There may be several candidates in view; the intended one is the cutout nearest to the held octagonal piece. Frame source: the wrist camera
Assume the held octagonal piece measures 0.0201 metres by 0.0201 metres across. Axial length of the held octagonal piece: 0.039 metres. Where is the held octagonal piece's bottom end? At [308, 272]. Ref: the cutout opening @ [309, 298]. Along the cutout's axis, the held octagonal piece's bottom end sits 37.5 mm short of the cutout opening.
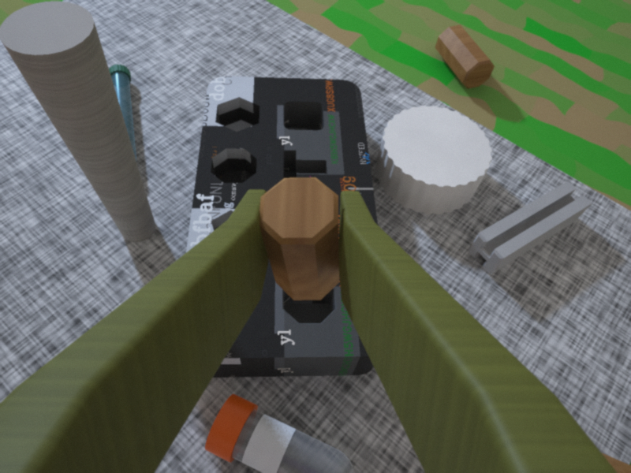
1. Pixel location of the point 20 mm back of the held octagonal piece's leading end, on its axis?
[303, 242]
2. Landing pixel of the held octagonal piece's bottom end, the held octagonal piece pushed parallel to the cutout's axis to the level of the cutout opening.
[303, 317]
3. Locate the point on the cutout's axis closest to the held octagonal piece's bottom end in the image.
[315, 250]
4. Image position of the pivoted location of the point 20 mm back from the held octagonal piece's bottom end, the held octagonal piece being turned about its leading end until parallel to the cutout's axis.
[311, 239]
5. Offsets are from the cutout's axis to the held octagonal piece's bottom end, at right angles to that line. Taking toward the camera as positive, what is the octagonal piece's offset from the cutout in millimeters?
9 mm
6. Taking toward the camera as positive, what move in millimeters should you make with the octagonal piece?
-9 mm
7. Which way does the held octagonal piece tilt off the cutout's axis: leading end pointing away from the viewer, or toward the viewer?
away
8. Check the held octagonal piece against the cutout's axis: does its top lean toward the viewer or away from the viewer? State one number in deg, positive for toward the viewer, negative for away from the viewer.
+4
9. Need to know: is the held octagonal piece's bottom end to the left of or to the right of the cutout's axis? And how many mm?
2 mm left
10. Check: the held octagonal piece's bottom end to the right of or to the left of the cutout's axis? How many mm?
2 mm left
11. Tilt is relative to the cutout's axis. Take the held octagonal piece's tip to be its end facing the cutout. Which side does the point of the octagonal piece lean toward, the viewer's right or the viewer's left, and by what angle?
The viewer's right, 6°
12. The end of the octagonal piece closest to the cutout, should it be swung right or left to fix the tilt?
It should be swung left.
